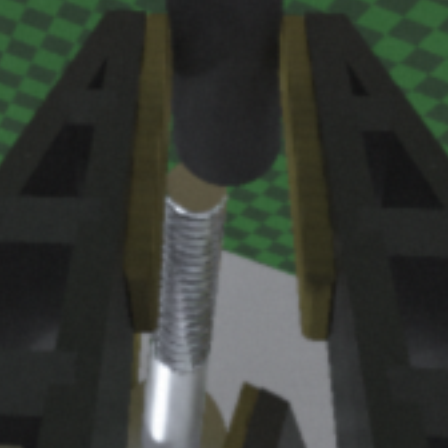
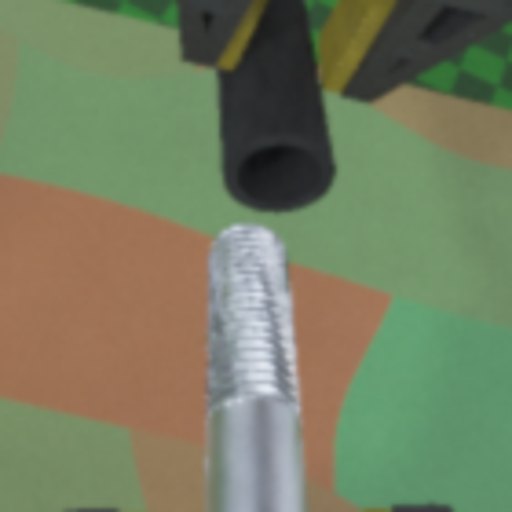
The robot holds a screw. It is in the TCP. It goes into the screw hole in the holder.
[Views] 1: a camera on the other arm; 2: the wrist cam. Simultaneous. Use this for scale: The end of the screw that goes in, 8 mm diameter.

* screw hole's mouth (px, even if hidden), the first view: [226, 133]
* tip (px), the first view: [195, 185]
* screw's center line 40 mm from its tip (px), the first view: [170, 444]
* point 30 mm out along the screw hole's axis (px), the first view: [229, 298]
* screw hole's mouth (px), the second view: [279, 175]
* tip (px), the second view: [247, 254]
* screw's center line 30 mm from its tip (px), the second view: [256, 503]
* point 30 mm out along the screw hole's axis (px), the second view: [308, 425]
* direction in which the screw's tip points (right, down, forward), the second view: [0.07, -0.47, 0.88]
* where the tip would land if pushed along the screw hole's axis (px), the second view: [241, 176]
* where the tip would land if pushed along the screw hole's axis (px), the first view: [193, 121]
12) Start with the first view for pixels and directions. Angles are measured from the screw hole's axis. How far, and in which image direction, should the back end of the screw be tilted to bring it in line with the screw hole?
6° to the right
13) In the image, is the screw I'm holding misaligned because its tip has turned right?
Yes
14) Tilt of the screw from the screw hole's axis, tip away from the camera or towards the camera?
away
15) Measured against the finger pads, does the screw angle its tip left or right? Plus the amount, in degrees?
right, 1 degree
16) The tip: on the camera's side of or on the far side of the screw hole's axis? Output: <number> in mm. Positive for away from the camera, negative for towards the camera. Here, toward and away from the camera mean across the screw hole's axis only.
+1.5
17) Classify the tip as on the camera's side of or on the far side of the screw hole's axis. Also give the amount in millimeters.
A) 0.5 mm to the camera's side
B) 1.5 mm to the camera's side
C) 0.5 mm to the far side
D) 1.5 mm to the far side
D
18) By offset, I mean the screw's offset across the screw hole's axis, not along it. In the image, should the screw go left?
No
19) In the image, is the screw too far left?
Yes
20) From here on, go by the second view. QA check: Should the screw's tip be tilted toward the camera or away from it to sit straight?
The tip should be tilted 12° toward the camera.
